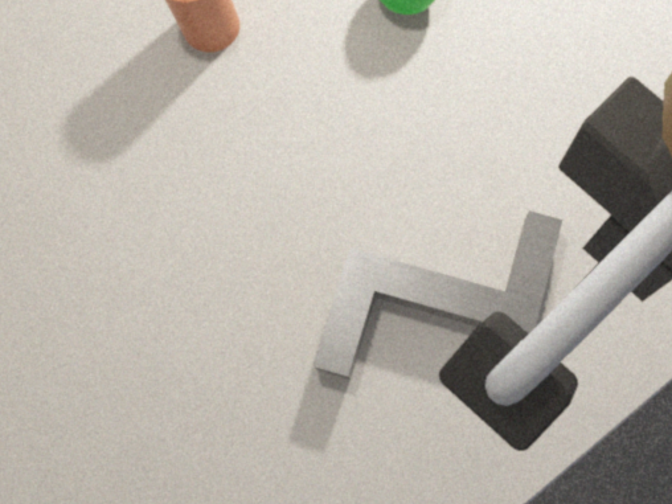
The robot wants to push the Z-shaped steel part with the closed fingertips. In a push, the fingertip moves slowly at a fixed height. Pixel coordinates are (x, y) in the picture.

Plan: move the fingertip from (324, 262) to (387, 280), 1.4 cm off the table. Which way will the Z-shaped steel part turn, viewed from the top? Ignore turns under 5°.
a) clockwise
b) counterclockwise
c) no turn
c
